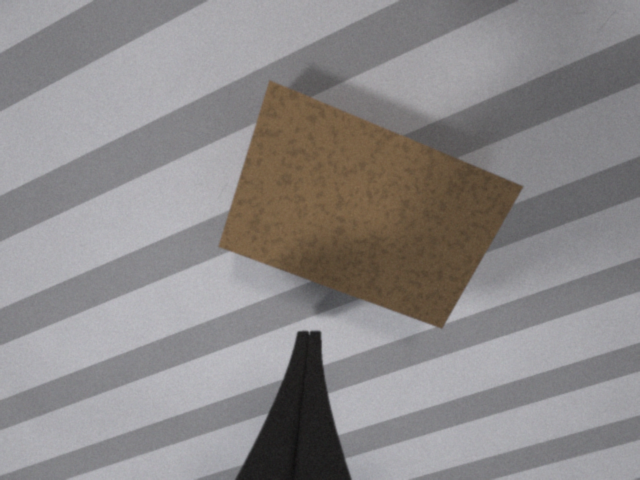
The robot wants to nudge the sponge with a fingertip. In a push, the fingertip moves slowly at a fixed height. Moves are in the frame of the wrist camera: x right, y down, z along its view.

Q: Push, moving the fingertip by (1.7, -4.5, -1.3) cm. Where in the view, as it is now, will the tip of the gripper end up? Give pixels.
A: (351, 233)

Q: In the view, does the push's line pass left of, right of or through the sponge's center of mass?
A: Through it

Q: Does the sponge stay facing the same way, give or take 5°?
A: Yes
